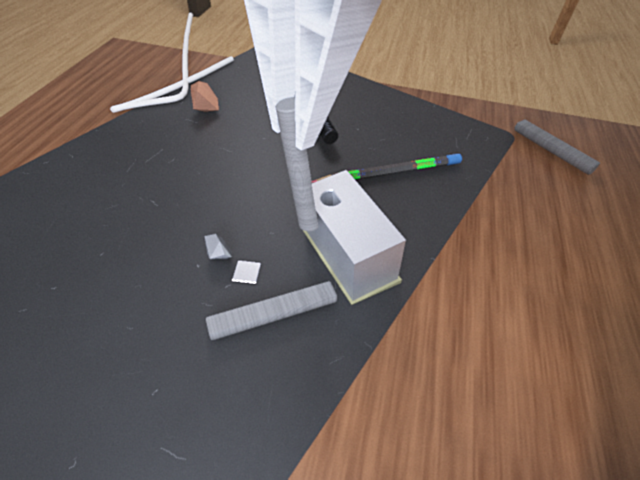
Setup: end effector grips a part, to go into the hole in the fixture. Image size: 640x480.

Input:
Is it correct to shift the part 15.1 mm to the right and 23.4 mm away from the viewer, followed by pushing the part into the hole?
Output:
Not yet. Tilt the part's back end 4° to the right and 6° toward the viewer, pivoting on its tip. Twist it 13° anticlockwise, as seen from its back end. Then make that move, and guide it straight in.
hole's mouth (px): (331, 197)
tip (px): (310, 223)
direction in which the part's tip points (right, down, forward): [0.11, 0.69, 0.72]
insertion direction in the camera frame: [0.04, 0.62, 0.79]
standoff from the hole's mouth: 0.9 mm
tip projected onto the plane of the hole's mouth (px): (310, 224)
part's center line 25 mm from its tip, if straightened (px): (307, 197)
